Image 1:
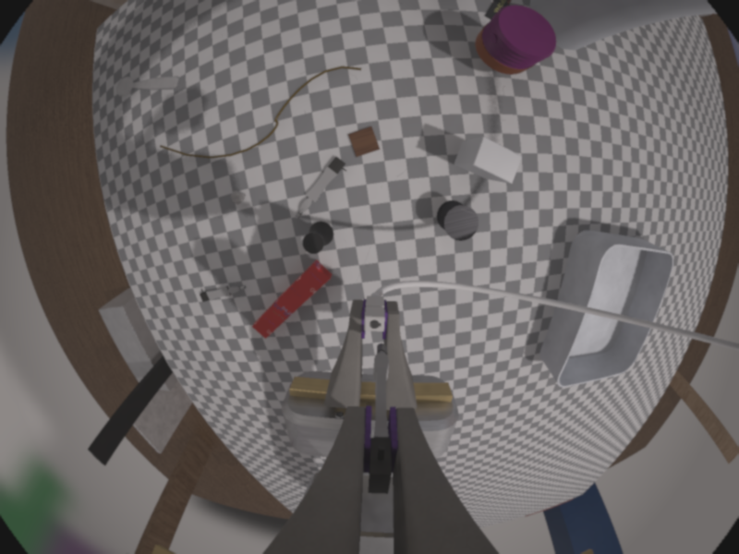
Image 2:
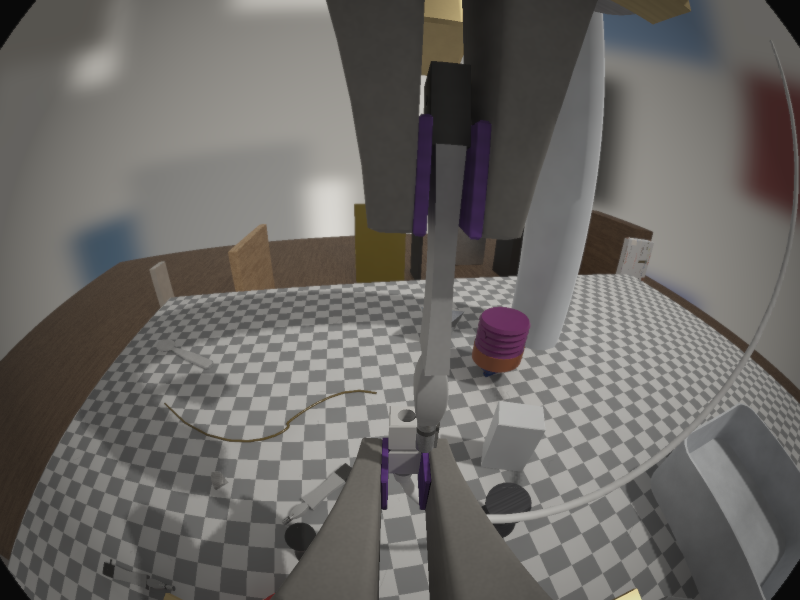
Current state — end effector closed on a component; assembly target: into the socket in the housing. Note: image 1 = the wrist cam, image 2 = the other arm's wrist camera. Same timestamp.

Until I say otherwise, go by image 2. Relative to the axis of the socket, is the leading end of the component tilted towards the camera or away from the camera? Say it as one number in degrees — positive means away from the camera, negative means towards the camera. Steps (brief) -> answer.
If it were straight, the component would be seen about 38° from end-on
It's seen about 41° from end-on
Its tail end leans 41 - 38 = 3° away from the camera, so its leading end points towards the camera
Answer: -3
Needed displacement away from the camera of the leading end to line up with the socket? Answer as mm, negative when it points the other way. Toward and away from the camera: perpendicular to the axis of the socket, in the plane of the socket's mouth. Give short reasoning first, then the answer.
Image 2: leading end at (424, 446), socket at (406, 415)
Image 1: leading end at (381, 346), socket at (374, 324)
Let g be the gap along the axis, d the offset away from image 2's camera, and s the offset to the right in image 2
s ≈ 4.9 mm
In image 2 it looks -7.0 mm out along the axis: 0.69 g + 0.72 d - 0.03 s = -7.0
In image 1 it looks 10.3 mm out along the axis: 0.51 g - 0.85 d + 0.11 s = 10.3
Solving: g = 1.3 mm, d = -10.7 mm
Answer: 10.7
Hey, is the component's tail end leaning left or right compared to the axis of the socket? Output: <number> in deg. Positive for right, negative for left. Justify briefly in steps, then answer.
Leading end at (424, 446)
50 mm back along its center line: (442, 205)
If it were straight, that would be at (450, 207)
The difference has a component of 7.3 px left
At about 6.89 px/mm, that's 7.3 / 6.89 = 1.1 mm
Its tail end leans asin(1.1 / 50) = 1° that way, so its leading end points right
Answer: -1
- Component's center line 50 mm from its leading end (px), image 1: (380, 428)
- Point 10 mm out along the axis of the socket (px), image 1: (374, 336)
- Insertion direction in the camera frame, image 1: [0.03, -0.36, 0.93]
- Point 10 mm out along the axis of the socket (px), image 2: (408, 386)
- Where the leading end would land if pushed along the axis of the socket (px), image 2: (423, 450)
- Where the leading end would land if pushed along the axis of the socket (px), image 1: (381, 345)
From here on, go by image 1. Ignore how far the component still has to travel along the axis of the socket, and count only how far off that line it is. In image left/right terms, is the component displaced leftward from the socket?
No
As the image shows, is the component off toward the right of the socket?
Yes
